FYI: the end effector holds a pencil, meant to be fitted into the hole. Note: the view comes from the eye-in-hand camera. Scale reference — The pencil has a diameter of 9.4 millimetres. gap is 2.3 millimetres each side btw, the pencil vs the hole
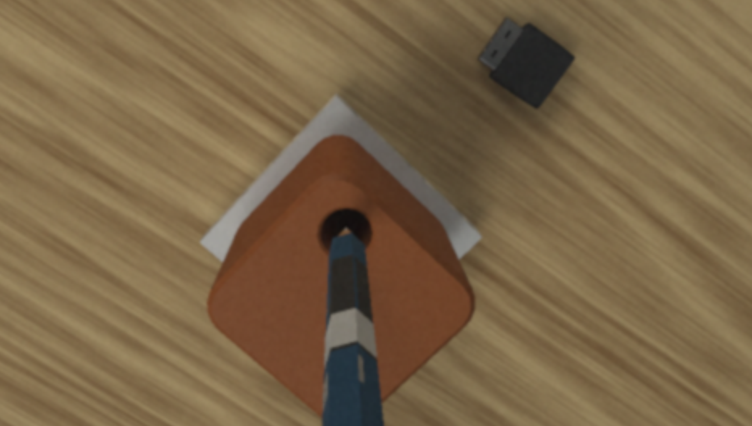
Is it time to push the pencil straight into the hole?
Yes. It's lined up and straight, so slide it straight in.
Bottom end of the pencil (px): (346, 230)
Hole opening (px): (346, 234)
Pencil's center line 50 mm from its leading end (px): (348, 294)
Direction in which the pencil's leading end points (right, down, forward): [0.01, -0.31, 0.95]
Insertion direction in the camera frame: [0.01, -0.31, 0.95]
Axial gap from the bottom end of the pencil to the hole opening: 0.1 mm
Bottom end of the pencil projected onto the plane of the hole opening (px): (346, 230)
